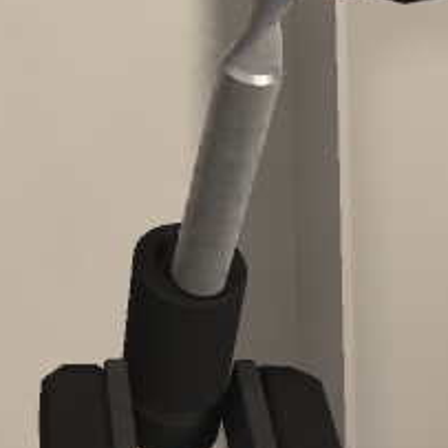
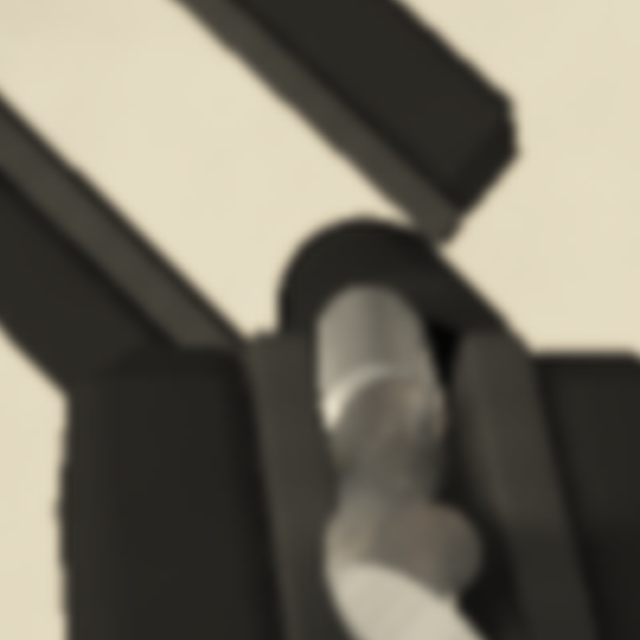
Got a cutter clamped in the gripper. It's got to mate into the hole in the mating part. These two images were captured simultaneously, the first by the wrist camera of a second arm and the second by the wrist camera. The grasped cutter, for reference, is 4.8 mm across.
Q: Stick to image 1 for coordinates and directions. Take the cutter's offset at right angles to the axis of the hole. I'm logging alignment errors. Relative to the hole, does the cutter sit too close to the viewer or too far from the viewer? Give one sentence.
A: It sits too close to the viewer.

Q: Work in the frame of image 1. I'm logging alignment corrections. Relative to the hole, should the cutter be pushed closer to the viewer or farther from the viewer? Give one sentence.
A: It should be pushed farther from the viewer.

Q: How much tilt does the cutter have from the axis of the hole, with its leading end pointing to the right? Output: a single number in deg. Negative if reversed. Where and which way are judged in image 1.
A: -4

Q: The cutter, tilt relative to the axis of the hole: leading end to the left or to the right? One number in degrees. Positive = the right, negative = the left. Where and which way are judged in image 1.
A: -4

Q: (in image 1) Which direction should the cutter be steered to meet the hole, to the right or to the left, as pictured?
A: It should be steered to the left.

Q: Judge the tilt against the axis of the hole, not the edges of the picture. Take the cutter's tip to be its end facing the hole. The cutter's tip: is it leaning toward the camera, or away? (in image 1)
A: away
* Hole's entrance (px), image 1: (190, 260)
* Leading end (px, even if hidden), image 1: (197, 277)
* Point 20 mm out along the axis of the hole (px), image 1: (215, 84)
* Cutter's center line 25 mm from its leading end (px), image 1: (253, 56)
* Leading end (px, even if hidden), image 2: (370, 340)
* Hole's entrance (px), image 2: (422, 391)
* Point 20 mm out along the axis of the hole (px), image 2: (486, 484)
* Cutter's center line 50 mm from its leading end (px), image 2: (407, 588)
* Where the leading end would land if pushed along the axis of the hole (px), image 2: (367, 335)
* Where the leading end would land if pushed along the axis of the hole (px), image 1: (195, 288)
